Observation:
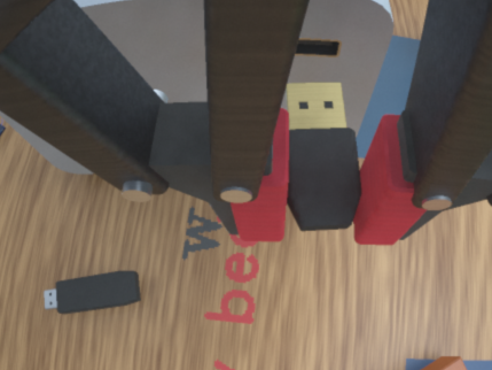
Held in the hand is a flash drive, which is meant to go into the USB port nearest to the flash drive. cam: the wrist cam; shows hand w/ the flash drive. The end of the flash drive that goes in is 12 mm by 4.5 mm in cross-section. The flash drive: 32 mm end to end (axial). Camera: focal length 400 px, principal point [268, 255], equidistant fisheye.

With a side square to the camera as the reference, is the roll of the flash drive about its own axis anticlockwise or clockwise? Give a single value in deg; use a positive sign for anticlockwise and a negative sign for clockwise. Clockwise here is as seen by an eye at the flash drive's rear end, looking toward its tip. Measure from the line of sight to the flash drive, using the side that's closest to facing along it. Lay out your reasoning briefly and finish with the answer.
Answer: Across its tip, its midline runs from [285, 87] to [339, 86]
Square to the camera, that would run from [285, 89] to [339, 84]
So it's rolled about 8° clockwise
Final answer: -8
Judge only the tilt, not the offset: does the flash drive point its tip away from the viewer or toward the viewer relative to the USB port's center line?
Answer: Toward
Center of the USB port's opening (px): [311, 47]
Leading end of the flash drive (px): [312, 86]
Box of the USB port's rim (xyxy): [284, 38, 339, 55]
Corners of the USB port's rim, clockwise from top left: [284, 38], [339, 41], [336, 55], [284, 53]
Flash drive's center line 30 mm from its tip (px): [325, 220]
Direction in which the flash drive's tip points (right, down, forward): [-0.06, -1.00, 0.08]
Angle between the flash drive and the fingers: 101°
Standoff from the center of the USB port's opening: 12.1 mm
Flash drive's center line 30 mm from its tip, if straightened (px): [314, 214]
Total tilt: 10°
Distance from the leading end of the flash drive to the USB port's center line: 0.1 mm
